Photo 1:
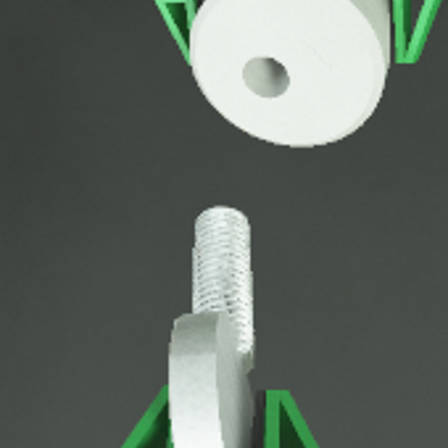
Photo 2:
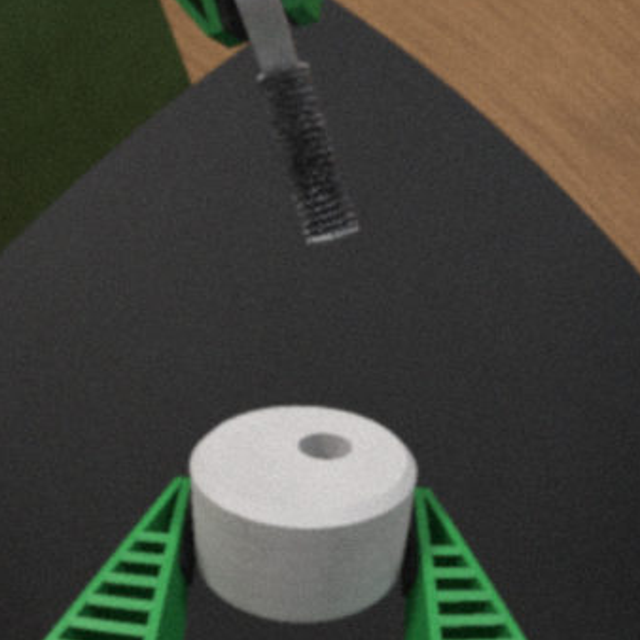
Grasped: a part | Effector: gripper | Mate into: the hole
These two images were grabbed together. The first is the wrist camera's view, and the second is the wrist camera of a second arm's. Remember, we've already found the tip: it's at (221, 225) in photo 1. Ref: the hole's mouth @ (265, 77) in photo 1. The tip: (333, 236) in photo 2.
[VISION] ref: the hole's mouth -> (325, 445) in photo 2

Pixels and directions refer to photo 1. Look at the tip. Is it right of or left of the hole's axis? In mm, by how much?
right, 4.6 mm
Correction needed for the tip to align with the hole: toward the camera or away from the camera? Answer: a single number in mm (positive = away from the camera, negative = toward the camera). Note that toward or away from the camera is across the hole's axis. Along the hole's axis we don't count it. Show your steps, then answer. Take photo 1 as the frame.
Photo 1: tip at (221, 225), hole at (265, 77)
Photo 2: tip at (333, 236), hole at (325, 445)
Let g be the gap along the axis, d the offset away from photo 1's camera, and s the offset to the right in photo 1
s ≈ 4.6 mm
In photo 1 it looks 27.3 mm out along the axis: 0.57 g + 0.82 d - 0.02 s = 27.3
In photo 2 it looks 36.8 mm out along the axis: 0.88 g + 0.43 d + 0.23 s = 36.8
Solving: g = 36.8 mm, d = 7.8 mm
Answer: -7.8
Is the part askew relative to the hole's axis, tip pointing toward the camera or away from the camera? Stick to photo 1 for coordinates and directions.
away
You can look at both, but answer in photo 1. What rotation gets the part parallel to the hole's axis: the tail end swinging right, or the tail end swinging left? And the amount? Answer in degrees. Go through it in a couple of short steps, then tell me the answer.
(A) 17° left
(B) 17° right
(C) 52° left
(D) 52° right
Tip at (221, 225)
30 mm back along its center line: (222, 358)
If it were straight, that would be at (163, 349)
The difference has a component of 57.0 px right
At about 6.4 px/mm, that's 57.0 / 6.4 = 8.9 mm
Its tail end leans asin(8.9 / 30) = 17° that way, so its tip points left
Answer: A
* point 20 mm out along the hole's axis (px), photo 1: (239, 130)
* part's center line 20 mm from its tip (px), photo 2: (300, 129)
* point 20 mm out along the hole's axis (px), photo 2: (330, 343)
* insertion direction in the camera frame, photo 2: [0.00, 0.91, 0.42]
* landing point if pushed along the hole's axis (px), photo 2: (324, 423)
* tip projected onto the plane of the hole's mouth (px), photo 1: (272, 114)
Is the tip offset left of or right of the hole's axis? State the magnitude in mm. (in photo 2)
left, 0.3 mm
